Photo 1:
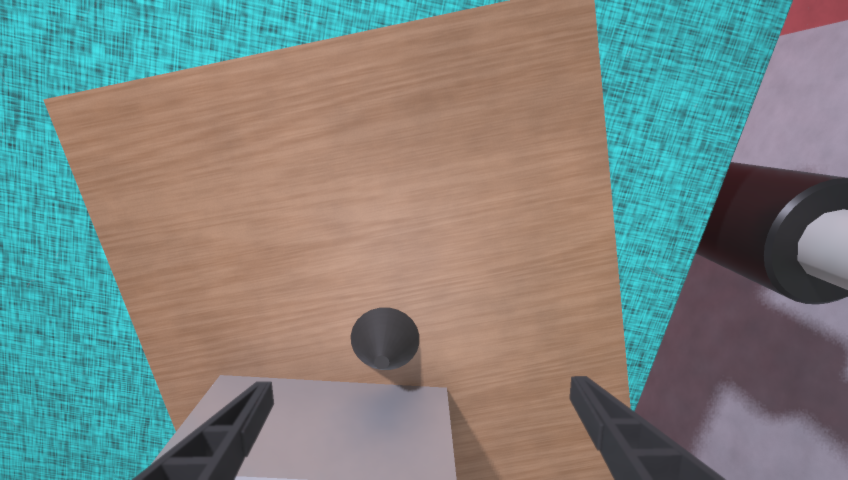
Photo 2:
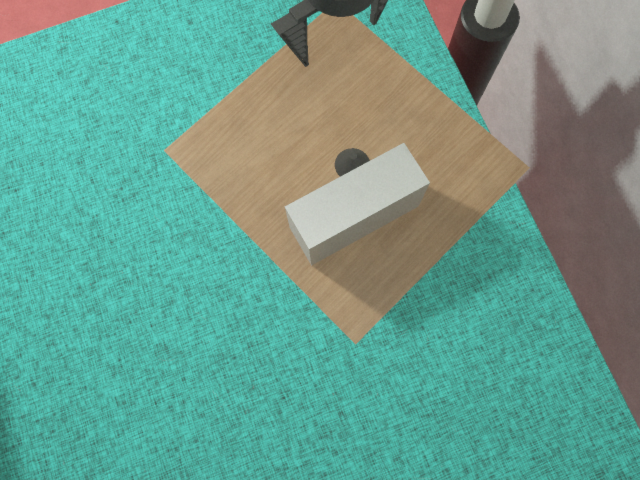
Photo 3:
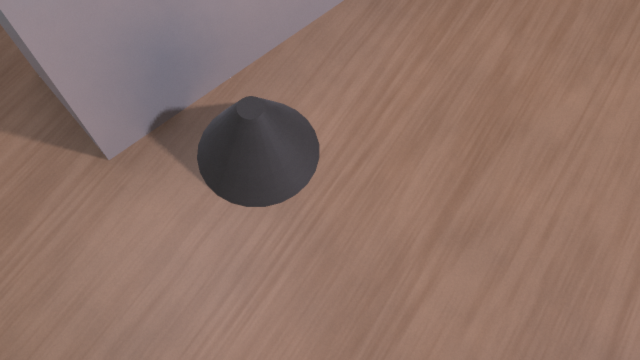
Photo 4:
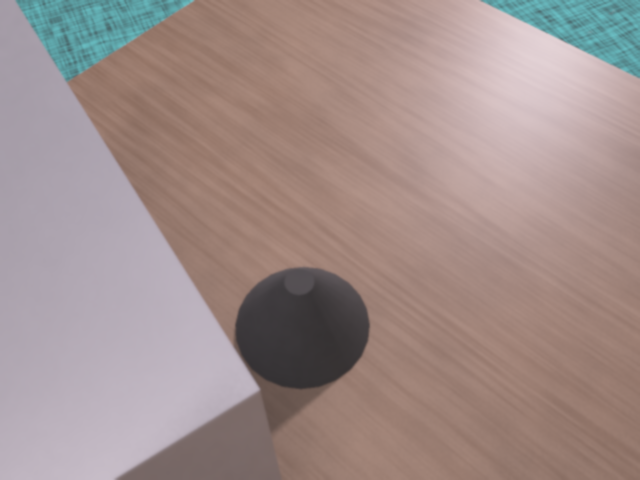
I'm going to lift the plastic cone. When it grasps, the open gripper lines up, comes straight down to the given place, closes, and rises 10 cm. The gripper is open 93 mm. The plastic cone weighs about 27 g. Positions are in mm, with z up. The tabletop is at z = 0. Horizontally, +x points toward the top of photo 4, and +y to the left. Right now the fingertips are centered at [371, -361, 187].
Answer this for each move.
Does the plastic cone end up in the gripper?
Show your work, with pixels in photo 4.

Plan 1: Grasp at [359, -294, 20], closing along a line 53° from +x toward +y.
Open fingertips: [240, 204] and [439, 332]
Their height above the table: 20 mm
Way in: clear.
Between the pads: nothing. They close 2 mm to the side of it.
Answer: No.
